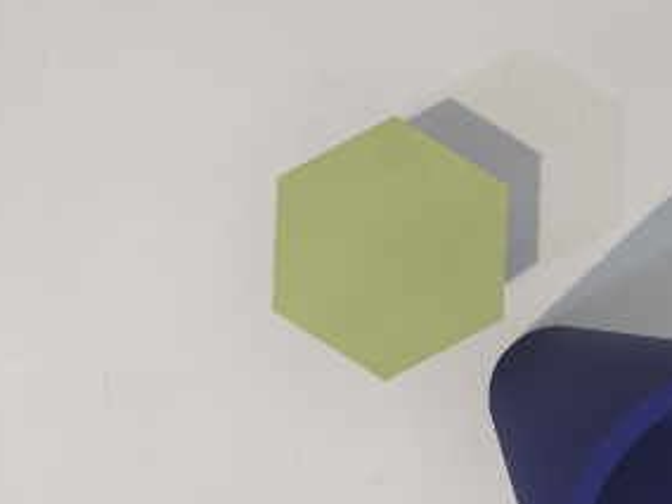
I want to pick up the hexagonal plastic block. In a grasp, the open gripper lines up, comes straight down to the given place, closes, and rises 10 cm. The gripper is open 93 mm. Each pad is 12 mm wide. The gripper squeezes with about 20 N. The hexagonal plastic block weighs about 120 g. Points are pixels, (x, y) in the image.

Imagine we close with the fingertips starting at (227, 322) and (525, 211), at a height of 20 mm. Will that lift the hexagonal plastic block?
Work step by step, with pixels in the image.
Way in: clear.
The fingers overlap it by 24 mm from their tips.
Width at the pads: 65 mm
Once gripped, the pads press on it about 10° from head-on.
Weight: about 120 g
Center of mass: (389, 247), 4 mm horizontally from the middle of where it's gripped
The pads can hold that.
Answer: Yes.
